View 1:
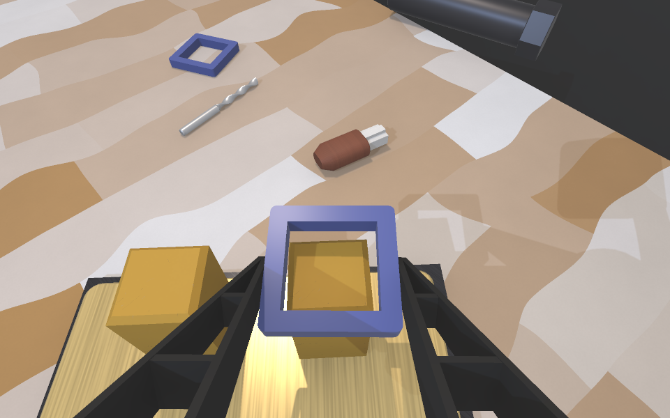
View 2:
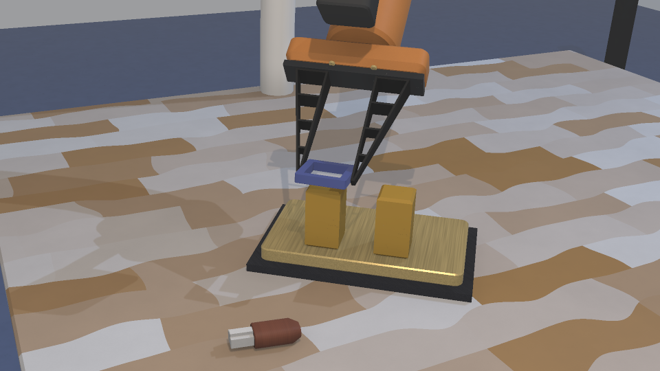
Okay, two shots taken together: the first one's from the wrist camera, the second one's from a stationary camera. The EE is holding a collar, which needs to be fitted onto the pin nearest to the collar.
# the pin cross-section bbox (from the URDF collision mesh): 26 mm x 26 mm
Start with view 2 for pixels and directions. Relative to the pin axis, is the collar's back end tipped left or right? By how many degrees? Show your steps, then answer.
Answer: Lower end at (326, 178)
10 mm back along its center line: (326, 165)
If it were straight, that would be at (326, 165)
The difference has a component of 0.4 px right
At about 1.36 px/mm, that's 0.4 / 1.36 = 0.3 mm
Its back end leans asin(0.3 / 10) = 2° that way, so its lower end points left
Answer: 2° right

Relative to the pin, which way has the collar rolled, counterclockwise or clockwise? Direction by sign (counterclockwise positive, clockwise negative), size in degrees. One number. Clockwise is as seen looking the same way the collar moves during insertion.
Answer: -3

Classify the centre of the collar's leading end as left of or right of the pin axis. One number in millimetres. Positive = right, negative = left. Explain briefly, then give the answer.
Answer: Lower end at (326, 178), pin at (326, 184)
Gap along the axis ≈ 3.9 mm
Pushed straight on, it lands at (325, 183)
Its miss has a component of 0.9 px left
Scale that way ≈ 1.35 px/mm
Offset = 0.9 / 1.35 = 0.7 mm
Answer: -0.7

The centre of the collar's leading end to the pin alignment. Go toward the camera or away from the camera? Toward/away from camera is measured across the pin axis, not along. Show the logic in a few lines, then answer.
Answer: View 2: lower end at (326, 178), pin at (326, 184)
View 1: lower end at (332, 271), pin at (329, 273)
Let g be the gap along the axis, d the offset away from view 2's camera, and s the offset to the right in view 2
s ≈ -0.6 mm
In view 2 it looks 4.2 mm out along the axis: 0.91 g + 0.42 d = 4.2
In view 1 it looks 0.4 mm out along the axis: 0.45 g - 0.88 d - 0.16 s = 0.4
Solving: g = 3.9 mm, d = 1.6 mm
Answer: toward

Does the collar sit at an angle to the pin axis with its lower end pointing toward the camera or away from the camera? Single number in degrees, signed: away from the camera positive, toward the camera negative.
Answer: -5

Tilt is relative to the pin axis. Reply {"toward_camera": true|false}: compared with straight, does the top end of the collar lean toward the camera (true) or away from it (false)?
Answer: {"toward_camera": false}
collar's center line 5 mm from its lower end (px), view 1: (331, 265)
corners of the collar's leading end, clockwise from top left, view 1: (274, 216), (391, 216), (400, 337), (261, 337)
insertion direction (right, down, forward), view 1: [0.00, 0.59, 0.81]
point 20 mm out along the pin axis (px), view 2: (327, 159)
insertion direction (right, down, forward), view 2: [-0.03, 0.90, 0.42]
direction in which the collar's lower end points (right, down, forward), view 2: [-0.06, 0.94, 0.34]
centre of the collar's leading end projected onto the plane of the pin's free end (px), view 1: (332, 277)
